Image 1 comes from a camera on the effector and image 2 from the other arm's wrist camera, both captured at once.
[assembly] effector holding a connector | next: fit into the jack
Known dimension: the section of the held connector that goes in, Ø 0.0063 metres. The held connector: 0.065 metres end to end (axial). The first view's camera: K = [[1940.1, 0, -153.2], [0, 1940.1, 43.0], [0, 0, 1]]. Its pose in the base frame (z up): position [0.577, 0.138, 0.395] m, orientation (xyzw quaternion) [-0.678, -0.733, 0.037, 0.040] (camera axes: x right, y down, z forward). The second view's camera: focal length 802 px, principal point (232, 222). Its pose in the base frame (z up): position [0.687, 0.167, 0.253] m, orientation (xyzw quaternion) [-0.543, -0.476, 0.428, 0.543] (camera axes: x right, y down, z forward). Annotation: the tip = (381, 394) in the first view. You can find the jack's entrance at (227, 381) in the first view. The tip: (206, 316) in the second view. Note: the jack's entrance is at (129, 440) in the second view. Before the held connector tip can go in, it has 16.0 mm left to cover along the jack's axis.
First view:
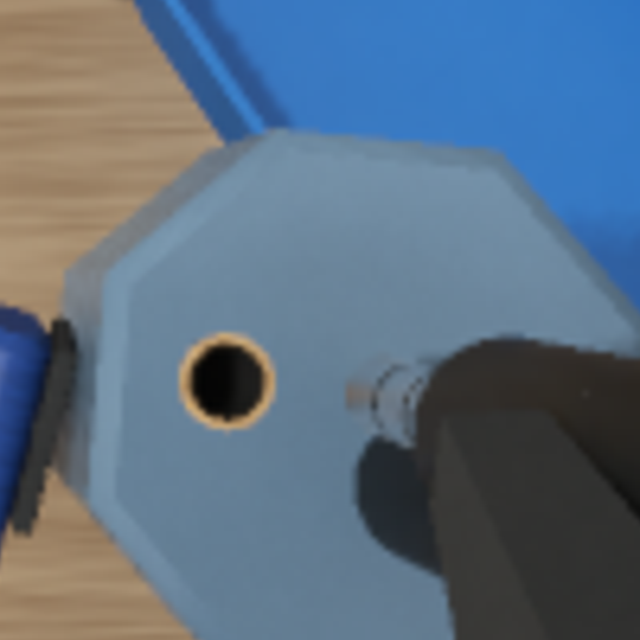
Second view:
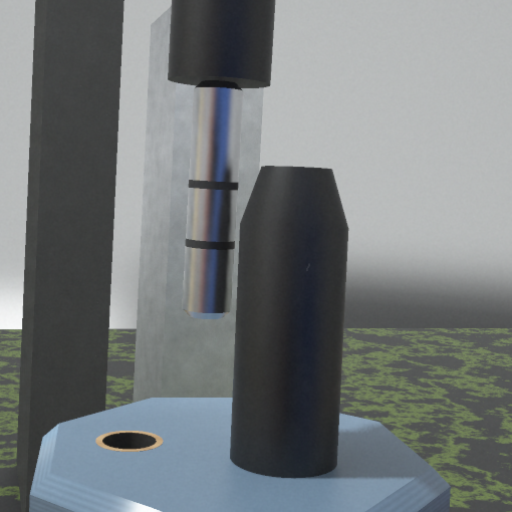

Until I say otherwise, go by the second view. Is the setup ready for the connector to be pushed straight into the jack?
Not yet. Shift the connector 9.2 mm left and 1.6 mm towards the camera. Then guide it straight in.
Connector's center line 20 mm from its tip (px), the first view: (461, 421)
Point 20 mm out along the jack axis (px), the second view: (135, 284)
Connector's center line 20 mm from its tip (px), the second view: (214, 161)
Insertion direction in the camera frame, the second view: [-0.04, 1.00, 0.04]
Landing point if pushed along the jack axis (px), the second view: (200, 438)
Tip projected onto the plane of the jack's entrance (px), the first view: (331, 383)

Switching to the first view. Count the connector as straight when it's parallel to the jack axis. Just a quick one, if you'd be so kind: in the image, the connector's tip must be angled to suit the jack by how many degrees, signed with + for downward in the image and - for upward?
+2°

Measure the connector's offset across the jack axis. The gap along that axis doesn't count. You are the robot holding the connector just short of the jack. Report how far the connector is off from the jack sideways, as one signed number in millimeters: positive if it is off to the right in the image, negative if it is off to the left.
+9.3 mm

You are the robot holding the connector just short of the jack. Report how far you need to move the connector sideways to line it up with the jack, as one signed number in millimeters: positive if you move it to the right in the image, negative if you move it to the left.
-9.3 mm
